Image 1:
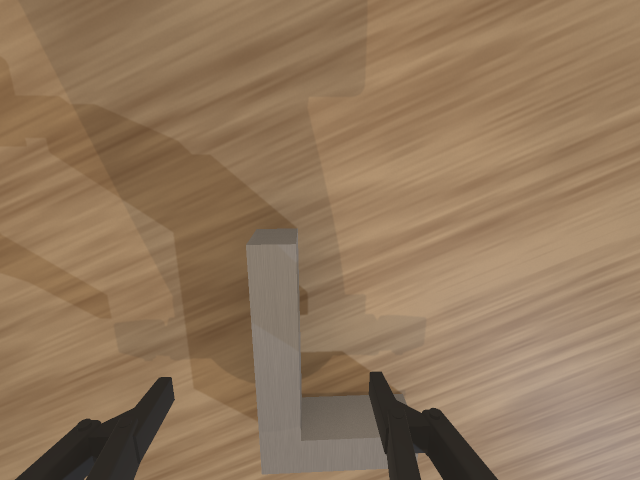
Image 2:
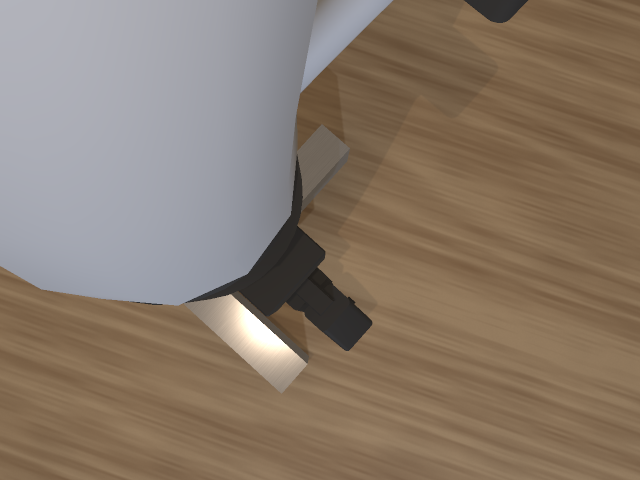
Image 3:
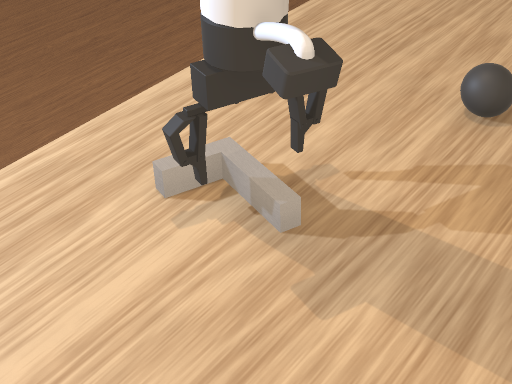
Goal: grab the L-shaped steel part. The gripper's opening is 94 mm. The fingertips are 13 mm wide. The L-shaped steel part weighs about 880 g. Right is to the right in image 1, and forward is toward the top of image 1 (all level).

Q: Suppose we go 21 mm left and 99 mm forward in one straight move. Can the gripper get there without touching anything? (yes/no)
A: yes
